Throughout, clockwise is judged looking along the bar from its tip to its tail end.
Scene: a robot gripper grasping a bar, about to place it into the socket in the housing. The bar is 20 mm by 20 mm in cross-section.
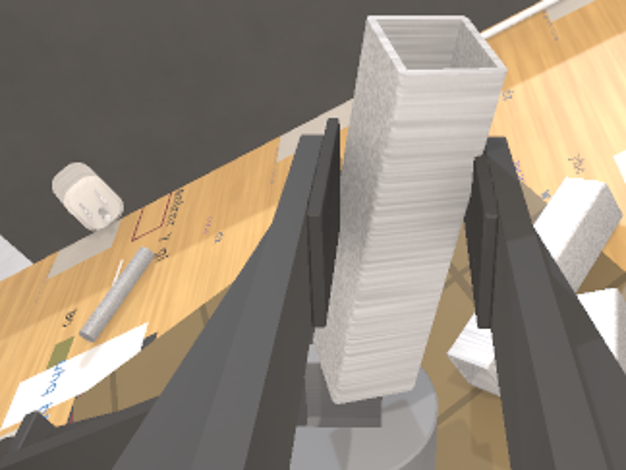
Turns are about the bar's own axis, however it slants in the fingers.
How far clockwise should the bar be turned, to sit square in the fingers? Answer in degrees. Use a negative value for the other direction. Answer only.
-20
